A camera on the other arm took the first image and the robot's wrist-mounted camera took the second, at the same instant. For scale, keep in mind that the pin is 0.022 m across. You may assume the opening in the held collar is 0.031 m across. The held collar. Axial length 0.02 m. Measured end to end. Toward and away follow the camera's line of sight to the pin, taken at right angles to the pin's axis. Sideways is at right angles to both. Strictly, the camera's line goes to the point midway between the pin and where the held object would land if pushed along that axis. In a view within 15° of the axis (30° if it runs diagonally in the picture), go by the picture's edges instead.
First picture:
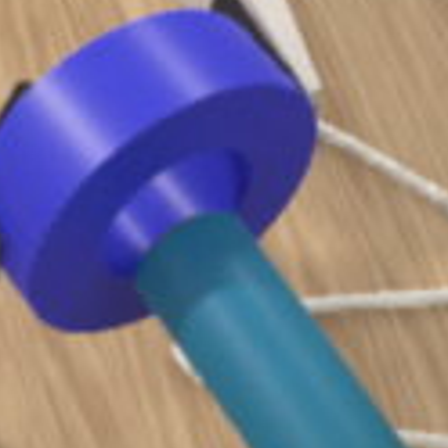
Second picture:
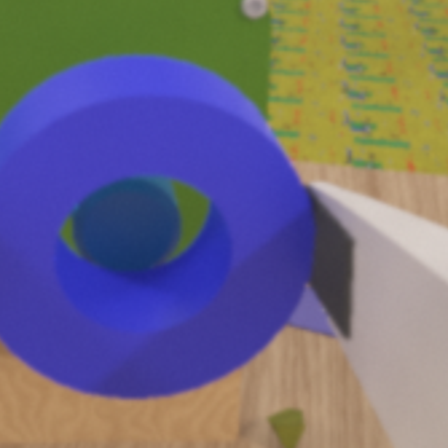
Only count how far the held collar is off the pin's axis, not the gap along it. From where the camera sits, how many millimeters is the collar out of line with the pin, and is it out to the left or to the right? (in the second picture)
1.6 mm, to the right
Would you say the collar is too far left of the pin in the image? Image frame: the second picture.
No
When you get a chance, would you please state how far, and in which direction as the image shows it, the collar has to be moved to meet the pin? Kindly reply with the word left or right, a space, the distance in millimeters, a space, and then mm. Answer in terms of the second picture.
left 1.6 mm
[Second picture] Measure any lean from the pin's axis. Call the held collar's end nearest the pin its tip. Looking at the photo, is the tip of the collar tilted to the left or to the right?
To the left.
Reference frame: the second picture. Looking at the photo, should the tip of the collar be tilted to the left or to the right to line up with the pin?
To the right.
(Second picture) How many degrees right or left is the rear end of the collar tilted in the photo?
2° right.
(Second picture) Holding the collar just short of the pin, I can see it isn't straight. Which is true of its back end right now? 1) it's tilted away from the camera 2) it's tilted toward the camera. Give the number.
1
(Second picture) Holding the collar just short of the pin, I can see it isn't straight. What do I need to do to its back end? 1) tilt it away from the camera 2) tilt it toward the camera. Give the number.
2
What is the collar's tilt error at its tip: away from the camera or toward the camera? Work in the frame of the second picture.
The tip is off by 3° toward the camera.
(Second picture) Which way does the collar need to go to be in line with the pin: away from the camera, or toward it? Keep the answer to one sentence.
It needs to go away from the camera.
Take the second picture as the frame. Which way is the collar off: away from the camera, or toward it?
toward
